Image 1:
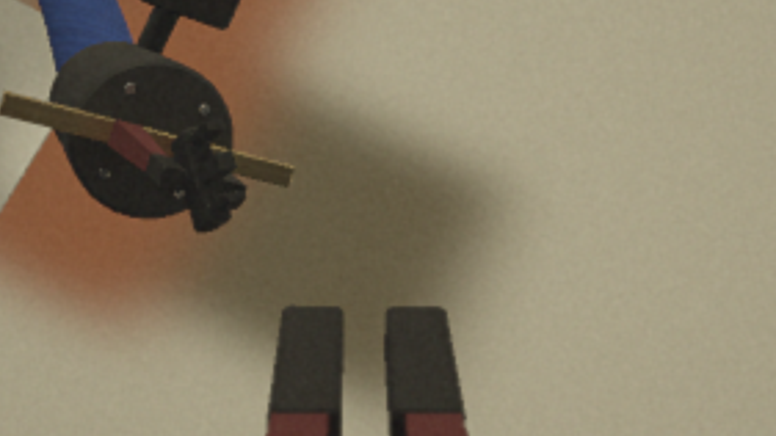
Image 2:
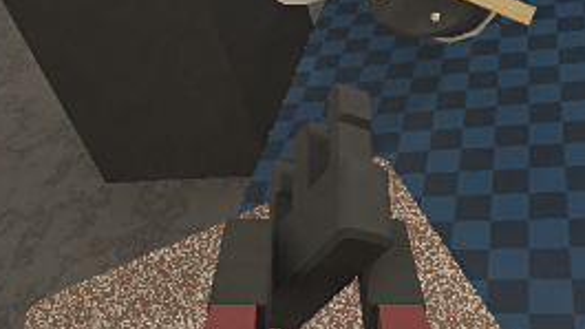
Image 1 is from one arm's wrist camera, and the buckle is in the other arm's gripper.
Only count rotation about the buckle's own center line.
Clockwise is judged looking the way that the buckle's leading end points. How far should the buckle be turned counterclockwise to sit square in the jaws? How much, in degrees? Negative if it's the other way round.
25.0
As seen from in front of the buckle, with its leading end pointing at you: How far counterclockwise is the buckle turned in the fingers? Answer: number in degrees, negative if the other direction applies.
25.0
